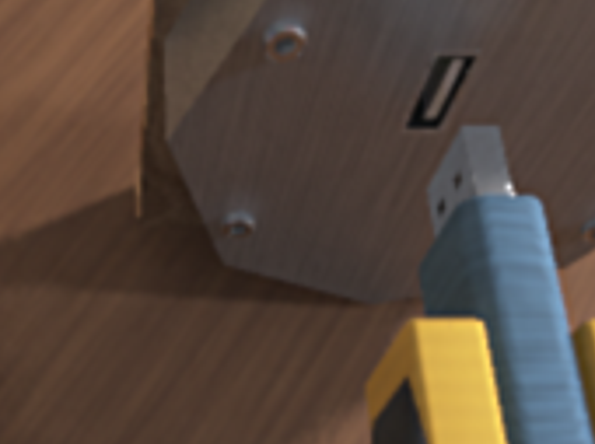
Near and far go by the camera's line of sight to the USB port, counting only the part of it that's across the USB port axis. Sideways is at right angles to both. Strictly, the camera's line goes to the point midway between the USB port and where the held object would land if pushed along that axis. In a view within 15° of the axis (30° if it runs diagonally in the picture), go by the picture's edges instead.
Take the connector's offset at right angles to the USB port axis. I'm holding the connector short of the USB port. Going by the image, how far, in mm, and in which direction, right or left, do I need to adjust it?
1.2 mm, left

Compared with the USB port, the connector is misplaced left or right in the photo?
Right

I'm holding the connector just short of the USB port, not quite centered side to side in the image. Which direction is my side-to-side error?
Rightward.

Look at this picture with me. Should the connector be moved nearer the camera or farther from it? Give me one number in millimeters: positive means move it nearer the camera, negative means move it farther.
+3.1 mm

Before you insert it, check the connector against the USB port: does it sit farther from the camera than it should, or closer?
Farther

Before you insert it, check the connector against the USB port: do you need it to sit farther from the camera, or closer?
Closer
